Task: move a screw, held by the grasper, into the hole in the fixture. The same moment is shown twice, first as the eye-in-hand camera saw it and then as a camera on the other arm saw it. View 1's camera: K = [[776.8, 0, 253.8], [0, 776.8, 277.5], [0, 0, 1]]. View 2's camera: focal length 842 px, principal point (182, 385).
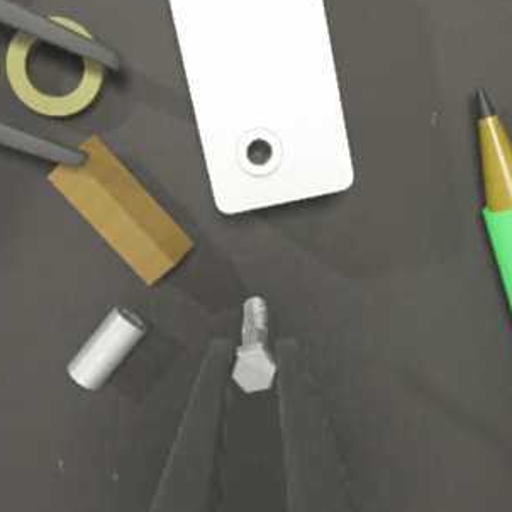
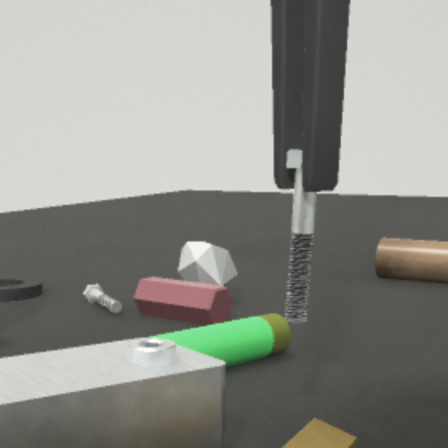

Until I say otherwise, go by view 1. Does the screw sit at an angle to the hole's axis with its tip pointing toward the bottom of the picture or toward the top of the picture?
Up

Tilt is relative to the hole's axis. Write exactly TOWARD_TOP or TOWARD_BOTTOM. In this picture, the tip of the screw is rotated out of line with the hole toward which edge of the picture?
TOWARD_TOP

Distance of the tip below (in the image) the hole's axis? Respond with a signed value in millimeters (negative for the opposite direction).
40.5

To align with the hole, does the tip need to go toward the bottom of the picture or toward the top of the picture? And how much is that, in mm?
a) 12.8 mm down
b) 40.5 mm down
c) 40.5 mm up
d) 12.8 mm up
c

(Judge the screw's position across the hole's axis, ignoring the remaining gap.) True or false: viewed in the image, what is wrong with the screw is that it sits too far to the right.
False

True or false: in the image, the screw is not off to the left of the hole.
False

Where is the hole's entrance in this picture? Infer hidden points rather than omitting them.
(259, 152)

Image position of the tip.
(255, 307)

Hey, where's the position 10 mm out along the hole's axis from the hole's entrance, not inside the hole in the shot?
(259, 156)

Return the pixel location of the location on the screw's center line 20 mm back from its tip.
(254, 333)

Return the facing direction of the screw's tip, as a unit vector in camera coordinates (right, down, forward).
[0.01, -0.28, 0.96]

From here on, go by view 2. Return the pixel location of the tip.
(295, 320)

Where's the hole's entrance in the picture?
(151, 343)

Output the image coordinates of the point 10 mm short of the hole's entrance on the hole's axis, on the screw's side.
(151, 304)

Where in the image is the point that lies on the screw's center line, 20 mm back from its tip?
(301, 245)

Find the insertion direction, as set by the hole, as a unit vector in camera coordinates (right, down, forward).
[0.00, 0.96, 0.28]

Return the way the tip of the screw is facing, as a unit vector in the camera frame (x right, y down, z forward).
[-0.04, 0.96, 0.27]

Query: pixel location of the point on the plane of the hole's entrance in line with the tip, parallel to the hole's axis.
(295, 331)

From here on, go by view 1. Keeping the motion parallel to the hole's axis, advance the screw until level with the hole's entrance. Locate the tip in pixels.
(255, 304)

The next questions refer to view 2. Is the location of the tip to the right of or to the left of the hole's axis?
Right

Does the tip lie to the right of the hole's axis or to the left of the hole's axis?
Right
